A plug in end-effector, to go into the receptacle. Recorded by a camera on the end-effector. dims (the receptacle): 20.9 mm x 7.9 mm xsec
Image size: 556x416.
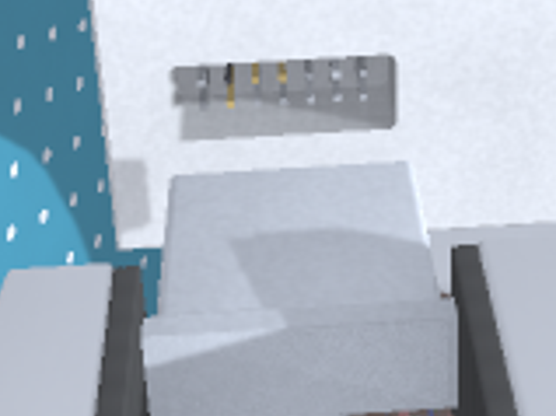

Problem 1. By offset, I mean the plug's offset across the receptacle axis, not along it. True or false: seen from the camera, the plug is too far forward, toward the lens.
False
